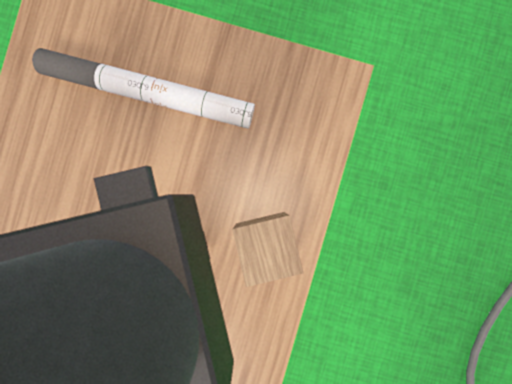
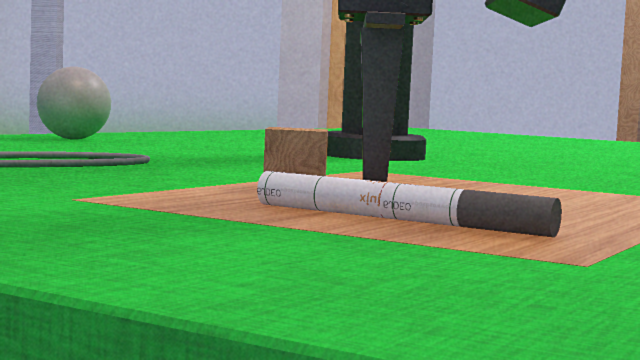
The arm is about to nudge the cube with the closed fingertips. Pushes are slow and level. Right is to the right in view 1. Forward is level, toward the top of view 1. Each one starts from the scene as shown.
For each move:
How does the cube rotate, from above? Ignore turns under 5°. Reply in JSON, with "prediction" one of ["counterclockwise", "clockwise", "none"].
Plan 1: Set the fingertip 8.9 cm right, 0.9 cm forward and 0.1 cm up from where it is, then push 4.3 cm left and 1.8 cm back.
{"prediction": "clockwise"}
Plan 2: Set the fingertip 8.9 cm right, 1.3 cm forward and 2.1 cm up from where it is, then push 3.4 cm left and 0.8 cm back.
{"prediction": "none"}
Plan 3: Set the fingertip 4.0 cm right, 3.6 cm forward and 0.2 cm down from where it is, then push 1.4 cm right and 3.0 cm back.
{"prediction": "clockwise"}
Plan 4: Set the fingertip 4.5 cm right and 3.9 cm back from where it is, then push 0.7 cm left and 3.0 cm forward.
{"prediction": "clockwise"}
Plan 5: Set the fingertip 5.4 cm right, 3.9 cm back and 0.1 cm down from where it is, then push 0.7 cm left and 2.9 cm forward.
{"prediction": "none"}
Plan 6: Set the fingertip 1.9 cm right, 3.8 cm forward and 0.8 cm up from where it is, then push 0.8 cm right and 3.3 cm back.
{"prediction": "counterclockwise"}
